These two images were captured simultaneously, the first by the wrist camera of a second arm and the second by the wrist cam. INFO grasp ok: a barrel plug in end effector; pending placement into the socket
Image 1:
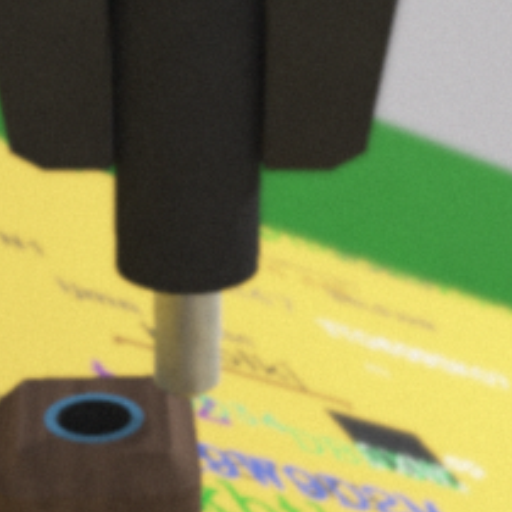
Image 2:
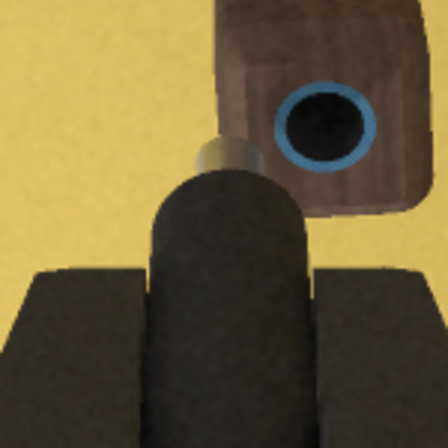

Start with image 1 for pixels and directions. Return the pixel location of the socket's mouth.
(93, 417)
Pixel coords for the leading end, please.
(187, 387)
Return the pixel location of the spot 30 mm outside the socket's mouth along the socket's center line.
(85, 64)
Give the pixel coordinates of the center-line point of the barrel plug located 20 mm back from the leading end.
(187, 158)
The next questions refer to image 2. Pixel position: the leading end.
(229, 161)
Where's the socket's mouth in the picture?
(324, 127)
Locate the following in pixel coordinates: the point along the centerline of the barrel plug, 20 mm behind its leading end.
(229, 307)
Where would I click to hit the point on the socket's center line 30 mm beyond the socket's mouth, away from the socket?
(343, 351)
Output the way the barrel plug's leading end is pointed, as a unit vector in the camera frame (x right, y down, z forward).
[0.00, -0.34, 0.94]
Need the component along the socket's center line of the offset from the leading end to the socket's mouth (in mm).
1.8
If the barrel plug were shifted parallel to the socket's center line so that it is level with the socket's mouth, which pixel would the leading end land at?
(229, 149)
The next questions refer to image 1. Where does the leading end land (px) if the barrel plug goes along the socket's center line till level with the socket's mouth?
(187, 406)
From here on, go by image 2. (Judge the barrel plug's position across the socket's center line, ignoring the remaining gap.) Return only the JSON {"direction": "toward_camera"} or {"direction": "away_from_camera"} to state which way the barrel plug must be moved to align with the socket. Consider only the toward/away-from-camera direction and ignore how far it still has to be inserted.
{"direction": "toward_camera"}
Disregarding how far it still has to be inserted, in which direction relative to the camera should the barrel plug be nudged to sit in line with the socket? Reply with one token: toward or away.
toward
